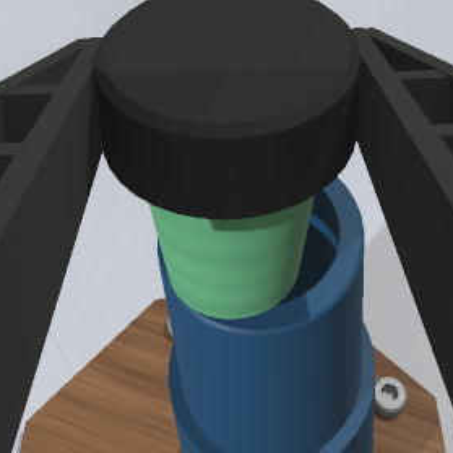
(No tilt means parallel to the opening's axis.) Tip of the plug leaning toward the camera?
Yes
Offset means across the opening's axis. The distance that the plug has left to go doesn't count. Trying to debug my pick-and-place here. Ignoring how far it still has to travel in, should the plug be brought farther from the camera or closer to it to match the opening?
Farther
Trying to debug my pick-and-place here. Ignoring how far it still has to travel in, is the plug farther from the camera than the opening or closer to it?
Closer
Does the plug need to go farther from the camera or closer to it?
Farther from the camera, by 6.2 mm.
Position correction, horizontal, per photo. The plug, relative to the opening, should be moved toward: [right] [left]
Right
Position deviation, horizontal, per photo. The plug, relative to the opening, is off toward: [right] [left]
Left
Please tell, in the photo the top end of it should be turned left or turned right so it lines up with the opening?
left
